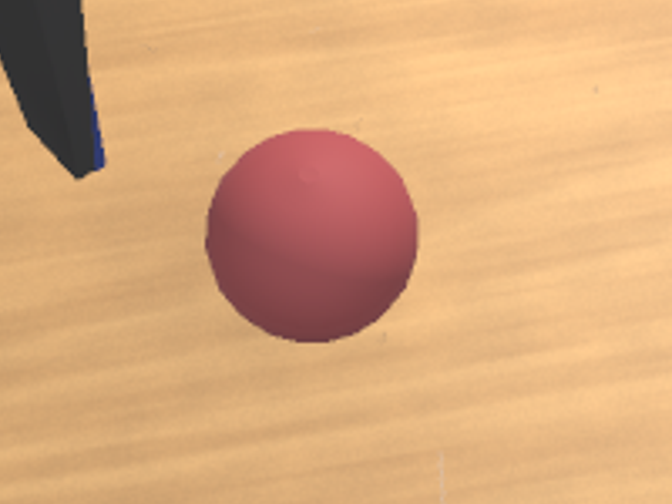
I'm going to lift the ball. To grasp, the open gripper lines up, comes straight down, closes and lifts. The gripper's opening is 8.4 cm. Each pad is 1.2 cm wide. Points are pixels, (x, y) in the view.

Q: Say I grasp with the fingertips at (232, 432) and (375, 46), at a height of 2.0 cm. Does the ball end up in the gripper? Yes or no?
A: Yes
